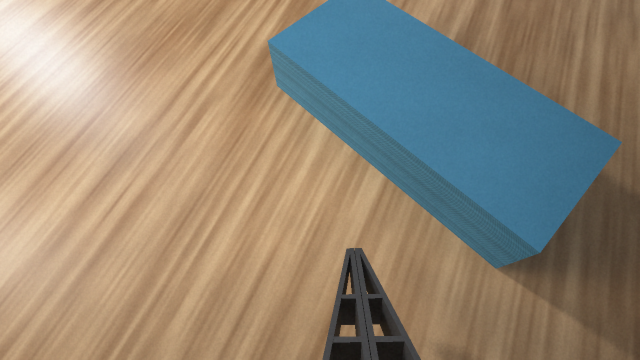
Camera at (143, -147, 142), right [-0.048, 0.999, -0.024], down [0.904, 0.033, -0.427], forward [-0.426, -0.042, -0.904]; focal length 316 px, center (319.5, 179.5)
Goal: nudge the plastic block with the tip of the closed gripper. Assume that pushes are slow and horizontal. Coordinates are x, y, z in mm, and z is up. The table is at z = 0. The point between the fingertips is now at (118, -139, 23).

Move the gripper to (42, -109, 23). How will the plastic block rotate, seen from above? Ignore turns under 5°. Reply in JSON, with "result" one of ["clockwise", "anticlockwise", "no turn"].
{"result": "no turn"}

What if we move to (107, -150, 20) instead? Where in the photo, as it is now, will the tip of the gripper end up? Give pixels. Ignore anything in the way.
(325, 227)
